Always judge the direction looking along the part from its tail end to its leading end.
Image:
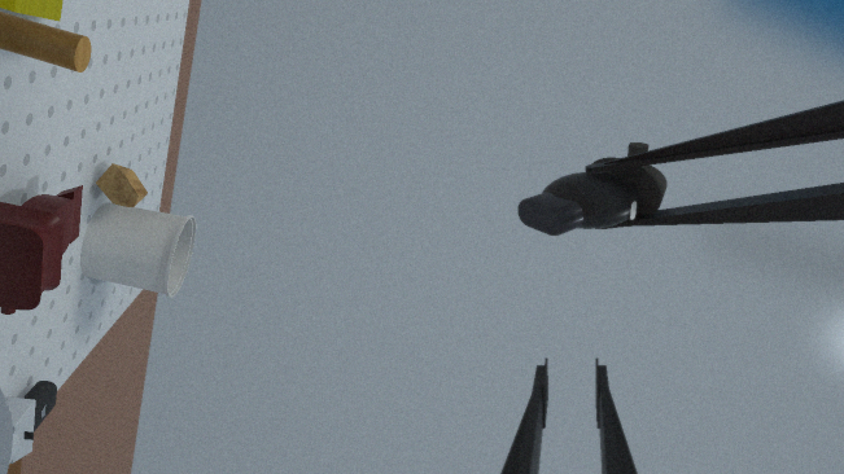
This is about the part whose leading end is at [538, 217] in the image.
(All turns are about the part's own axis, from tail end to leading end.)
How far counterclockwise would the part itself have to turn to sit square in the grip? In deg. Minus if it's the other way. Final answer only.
-14
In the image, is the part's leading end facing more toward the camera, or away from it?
toward
